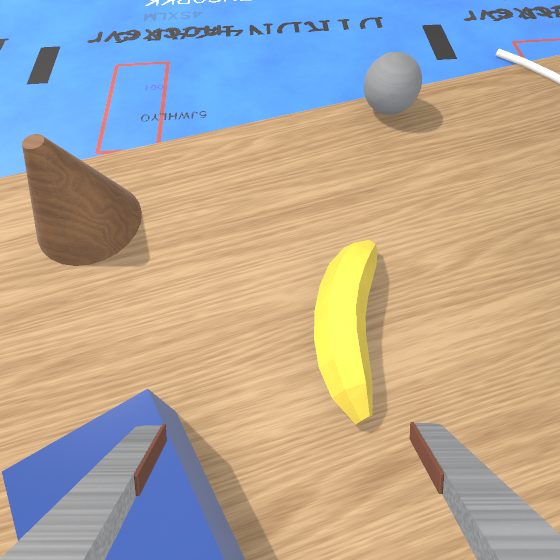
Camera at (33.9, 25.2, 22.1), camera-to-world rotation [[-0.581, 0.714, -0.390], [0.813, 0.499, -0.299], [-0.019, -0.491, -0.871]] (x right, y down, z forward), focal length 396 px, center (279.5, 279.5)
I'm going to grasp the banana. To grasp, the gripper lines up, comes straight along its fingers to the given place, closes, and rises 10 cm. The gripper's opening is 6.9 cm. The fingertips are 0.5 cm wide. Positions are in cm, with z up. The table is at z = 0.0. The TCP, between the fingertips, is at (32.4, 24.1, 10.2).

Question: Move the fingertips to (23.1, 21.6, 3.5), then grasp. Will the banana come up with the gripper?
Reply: No

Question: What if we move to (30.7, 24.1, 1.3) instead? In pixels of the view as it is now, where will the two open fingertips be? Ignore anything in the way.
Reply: (238, 430) and (377, 429)

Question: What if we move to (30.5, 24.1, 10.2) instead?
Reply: (210, 377) and (438, 375)

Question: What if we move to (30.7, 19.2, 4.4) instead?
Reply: (150, 355) and (297, 353)
